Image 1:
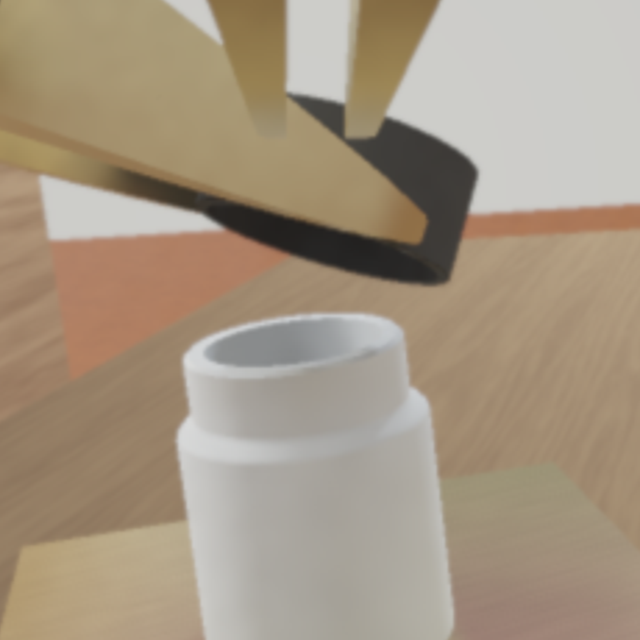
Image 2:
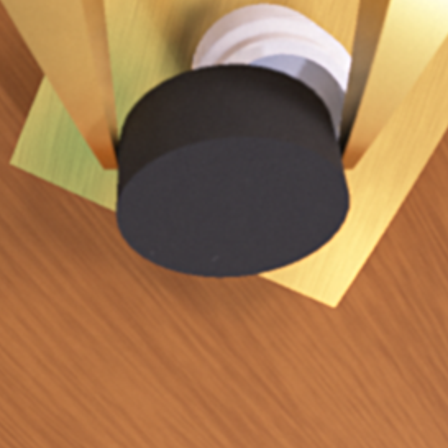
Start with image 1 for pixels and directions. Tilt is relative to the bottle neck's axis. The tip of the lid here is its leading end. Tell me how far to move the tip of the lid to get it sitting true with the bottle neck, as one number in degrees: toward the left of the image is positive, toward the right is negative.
-24°
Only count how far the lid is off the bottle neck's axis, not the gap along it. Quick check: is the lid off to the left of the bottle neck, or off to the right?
It's off to the right.
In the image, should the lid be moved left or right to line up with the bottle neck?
Left
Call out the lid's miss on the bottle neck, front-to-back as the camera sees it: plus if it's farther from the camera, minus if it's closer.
-13.3 mm
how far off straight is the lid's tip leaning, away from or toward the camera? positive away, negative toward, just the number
-20°
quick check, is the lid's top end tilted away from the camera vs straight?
yes
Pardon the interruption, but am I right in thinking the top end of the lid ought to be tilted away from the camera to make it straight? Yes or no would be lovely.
No
